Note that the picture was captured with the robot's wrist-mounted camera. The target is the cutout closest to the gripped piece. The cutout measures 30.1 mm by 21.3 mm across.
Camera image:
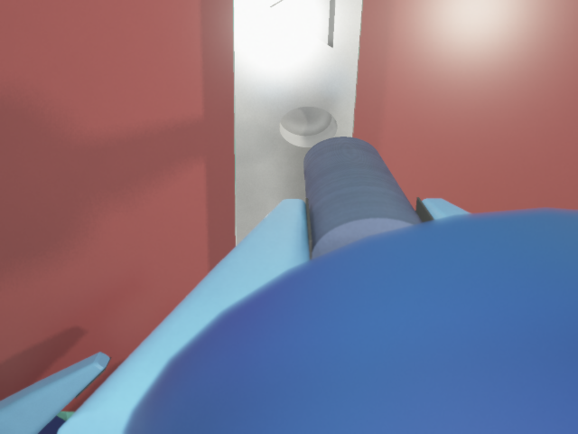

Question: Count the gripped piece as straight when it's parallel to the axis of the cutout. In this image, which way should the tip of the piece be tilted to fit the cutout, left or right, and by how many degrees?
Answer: Left, 2 degrees

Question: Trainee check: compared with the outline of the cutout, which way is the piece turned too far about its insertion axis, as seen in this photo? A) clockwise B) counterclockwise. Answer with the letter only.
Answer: B

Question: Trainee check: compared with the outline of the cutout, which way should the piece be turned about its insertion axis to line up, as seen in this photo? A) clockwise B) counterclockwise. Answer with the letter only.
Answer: A

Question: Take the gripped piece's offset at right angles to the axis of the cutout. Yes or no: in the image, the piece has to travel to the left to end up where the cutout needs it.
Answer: Yes

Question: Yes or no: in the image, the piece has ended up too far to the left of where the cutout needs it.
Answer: No
